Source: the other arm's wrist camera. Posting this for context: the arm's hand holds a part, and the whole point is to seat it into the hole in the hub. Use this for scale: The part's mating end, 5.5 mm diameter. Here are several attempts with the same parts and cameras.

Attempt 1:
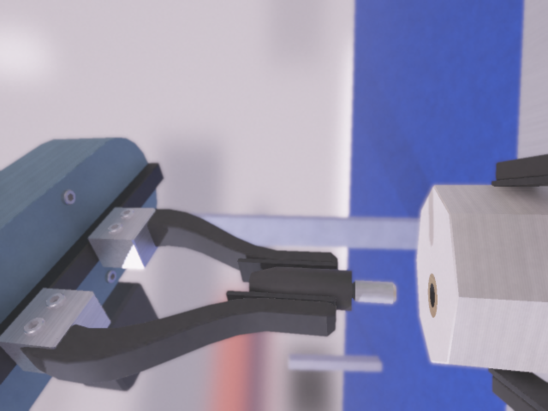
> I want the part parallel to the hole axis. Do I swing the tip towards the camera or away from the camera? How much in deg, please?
0 degrees
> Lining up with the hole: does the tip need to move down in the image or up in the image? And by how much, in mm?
0.0 mm
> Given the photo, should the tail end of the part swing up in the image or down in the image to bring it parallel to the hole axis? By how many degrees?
0 degrees
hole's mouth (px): (432, 295)

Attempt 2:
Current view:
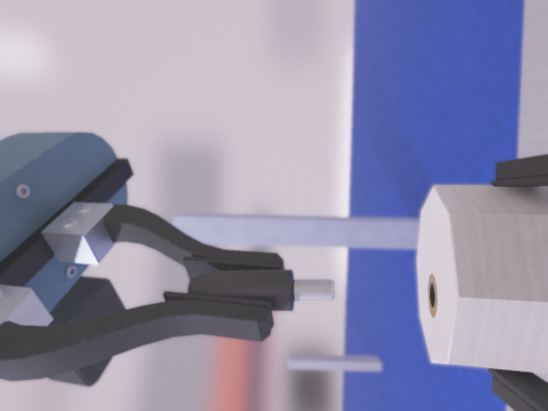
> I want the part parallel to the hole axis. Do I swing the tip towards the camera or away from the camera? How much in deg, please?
towards, 2 degrees
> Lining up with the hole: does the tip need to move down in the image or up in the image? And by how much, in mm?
up, 0.1 mm
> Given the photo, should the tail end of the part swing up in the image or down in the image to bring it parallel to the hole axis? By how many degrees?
up, 4 degrees
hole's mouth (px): (432, 295)

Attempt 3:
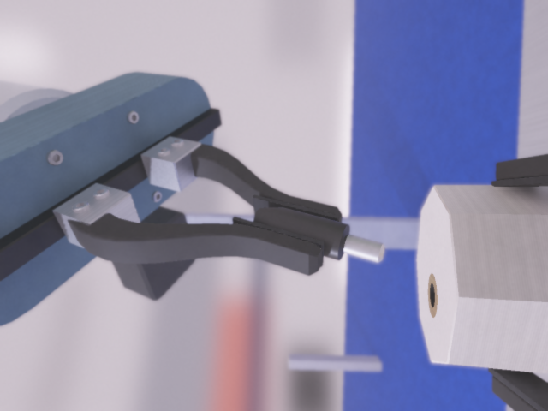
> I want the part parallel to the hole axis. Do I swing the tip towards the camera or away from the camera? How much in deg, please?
away, 10 degrees
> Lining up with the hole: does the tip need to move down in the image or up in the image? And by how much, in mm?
down, 10.0 mm
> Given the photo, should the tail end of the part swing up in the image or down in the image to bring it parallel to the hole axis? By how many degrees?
down, 15 degrees
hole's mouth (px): (432, 295)

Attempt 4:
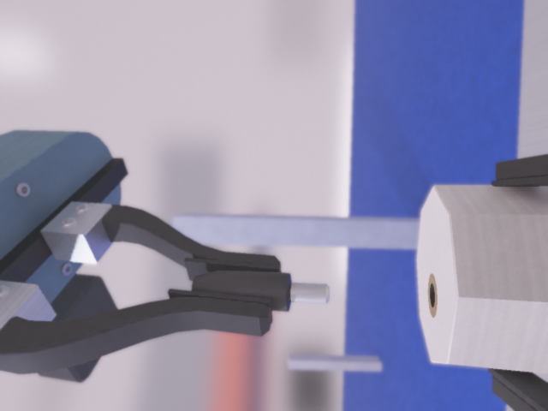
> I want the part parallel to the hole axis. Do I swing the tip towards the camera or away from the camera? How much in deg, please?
towards, 1 degree
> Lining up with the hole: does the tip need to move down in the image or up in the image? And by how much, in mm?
up, 1.3 mm
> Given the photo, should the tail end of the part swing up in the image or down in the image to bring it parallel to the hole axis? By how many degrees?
up, 1 degree
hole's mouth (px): (432, 295)

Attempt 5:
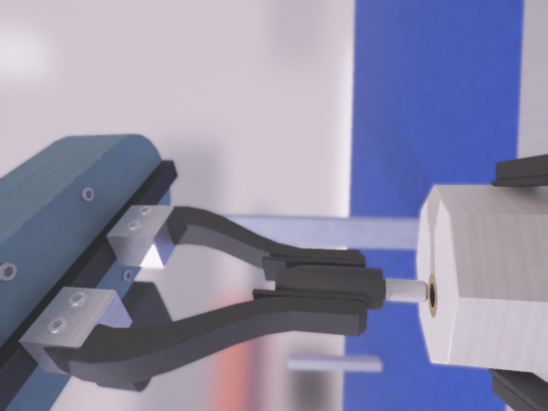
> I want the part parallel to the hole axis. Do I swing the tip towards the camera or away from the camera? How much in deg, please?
0 degrees
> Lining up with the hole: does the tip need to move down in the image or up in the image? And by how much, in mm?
down, 0.8 mm
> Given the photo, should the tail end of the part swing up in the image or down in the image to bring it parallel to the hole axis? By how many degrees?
0 degrees
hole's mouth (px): (432, 295)

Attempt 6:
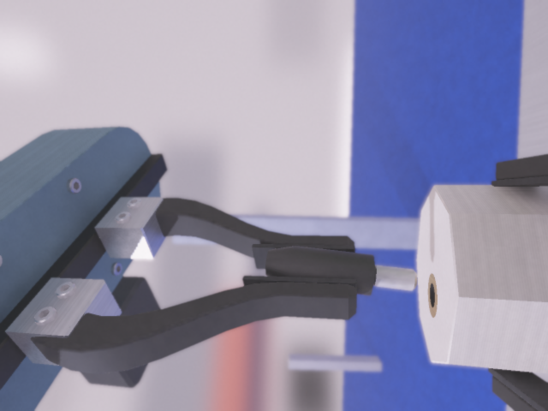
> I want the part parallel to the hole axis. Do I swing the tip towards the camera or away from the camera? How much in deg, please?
towards, 5 degrees
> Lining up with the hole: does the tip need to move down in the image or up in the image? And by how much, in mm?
down, 3.5 mm
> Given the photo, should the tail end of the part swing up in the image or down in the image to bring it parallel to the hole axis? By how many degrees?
down, 4 degrees
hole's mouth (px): (432, 295)

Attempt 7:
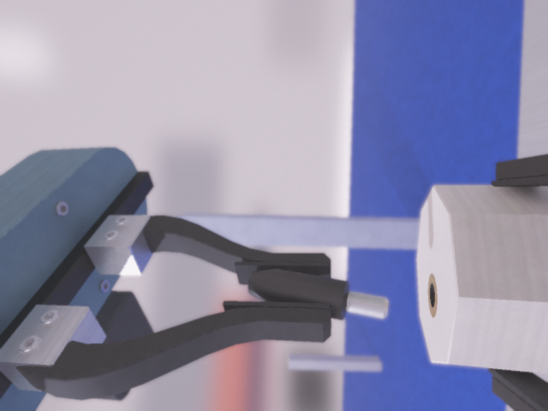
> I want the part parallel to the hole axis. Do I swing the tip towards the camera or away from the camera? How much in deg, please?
away, 7 degrees
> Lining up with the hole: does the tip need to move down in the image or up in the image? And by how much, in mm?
up, 4.0 mm
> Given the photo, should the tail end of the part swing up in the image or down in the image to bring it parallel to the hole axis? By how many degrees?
down, 7 degrees
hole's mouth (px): (432, 295)
